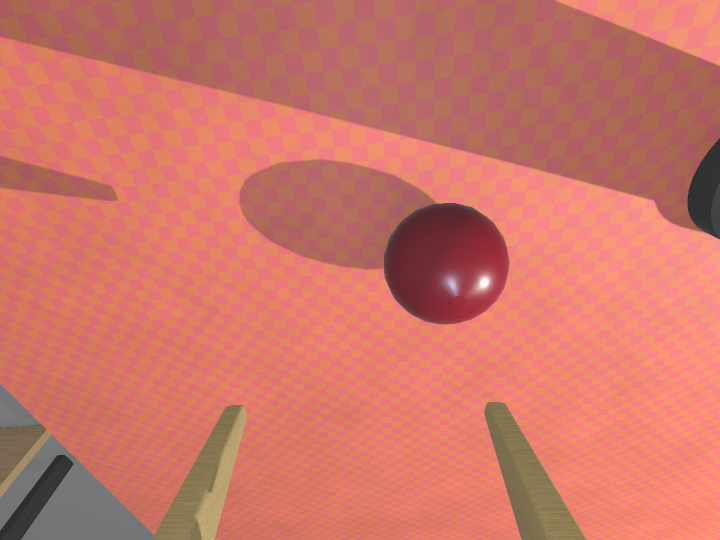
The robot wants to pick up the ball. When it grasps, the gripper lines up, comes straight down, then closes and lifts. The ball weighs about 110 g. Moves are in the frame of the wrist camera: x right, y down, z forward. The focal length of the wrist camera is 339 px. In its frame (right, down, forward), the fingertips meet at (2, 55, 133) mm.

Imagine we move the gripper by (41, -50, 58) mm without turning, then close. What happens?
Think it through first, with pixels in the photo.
Open fingertips: (352, 279) and (519, 277)
Their height above the table: 44 mm
Way in: clear.
The fingers overlap it by 25 mm from their tips.
Width at the pads: 66 mm
Once gripped, the pads press on it about 10° from head-on.
Weight: about 110 g
Center of mass: (443, 263), 4 mm horizontally from the middle of where it's gripped
The pads can hold that.
Answer: It's held firmly, and lifts cleanly.
